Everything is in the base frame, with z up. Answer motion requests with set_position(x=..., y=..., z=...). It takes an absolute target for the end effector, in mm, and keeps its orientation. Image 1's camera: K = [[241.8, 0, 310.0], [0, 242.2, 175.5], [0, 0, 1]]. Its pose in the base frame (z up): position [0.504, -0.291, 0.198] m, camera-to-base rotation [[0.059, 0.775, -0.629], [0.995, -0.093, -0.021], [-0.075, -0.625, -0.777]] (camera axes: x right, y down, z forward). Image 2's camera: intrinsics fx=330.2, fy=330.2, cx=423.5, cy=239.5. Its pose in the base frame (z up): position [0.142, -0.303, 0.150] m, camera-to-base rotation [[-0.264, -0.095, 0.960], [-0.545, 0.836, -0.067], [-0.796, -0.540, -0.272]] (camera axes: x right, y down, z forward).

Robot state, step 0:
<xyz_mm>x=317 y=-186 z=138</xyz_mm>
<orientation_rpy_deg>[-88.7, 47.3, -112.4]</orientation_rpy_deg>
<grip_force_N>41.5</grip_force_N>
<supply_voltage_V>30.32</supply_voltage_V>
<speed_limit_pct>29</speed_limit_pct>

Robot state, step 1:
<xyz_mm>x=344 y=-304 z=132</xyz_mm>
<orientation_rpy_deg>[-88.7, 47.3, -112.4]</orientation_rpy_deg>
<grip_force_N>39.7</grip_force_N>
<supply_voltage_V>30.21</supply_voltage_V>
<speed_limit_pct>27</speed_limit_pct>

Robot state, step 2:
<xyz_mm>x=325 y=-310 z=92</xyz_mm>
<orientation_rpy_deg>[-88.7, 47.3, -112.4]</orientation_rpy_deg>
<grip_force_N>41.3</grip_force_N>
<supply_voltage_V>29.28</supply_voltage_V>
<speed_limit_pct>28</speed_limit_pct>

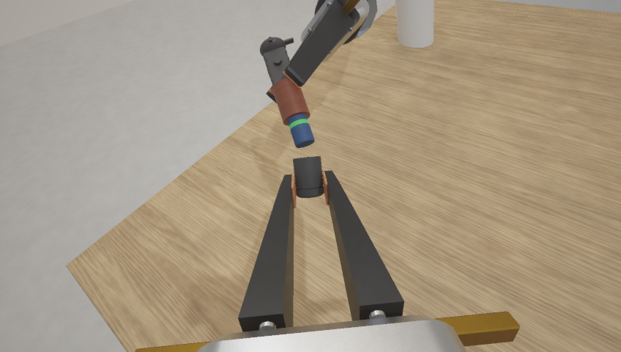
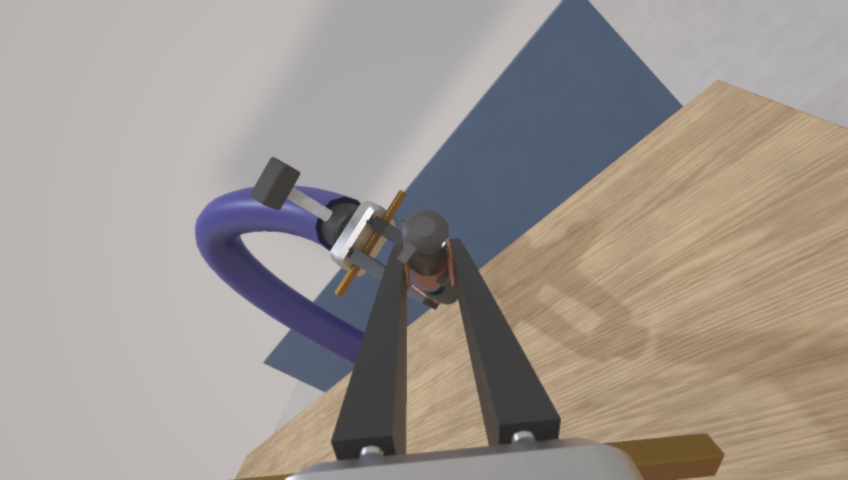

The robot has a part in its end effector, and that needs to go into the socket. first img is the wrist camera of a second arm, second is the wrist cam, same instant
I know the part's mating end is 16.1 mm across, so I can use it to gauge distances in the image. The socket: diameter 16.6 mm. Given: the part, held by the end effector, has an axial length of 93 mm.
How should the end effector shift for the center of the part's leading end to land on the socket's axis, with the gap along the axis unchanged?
set_position(x=325, y=-310, z=92)

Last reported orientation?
[-88.7, 47.3, -112.4]
